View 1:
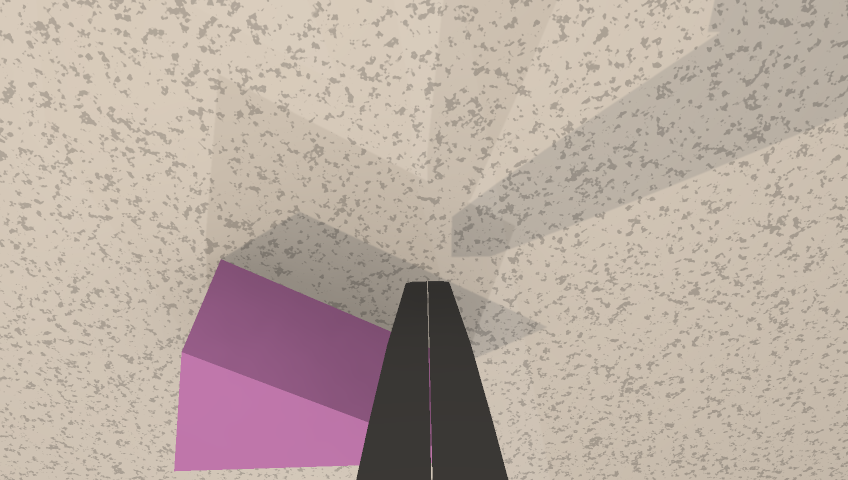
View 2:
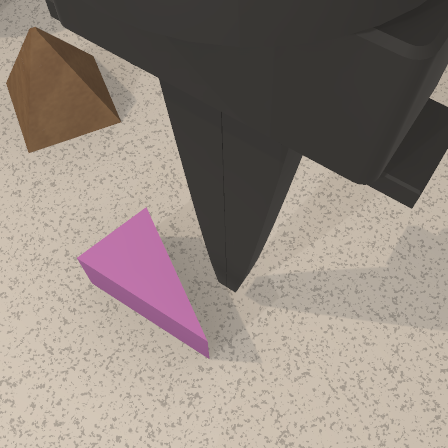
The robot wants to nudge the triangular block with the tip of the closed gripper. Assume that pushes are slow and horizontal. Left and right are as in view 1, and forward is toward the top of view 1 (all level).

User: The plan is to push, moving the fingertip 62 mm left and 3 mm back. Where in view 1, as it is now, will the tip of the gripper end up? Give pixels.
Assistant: (111, 312)

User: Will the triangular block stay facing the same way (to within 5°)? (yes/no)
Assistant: no

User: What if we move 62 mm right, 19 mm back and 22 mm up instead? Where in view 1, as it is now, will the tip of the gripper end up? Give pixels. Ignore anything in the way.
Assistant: (772, 454)

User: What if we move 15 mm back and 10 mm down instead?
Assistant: (427, 324)
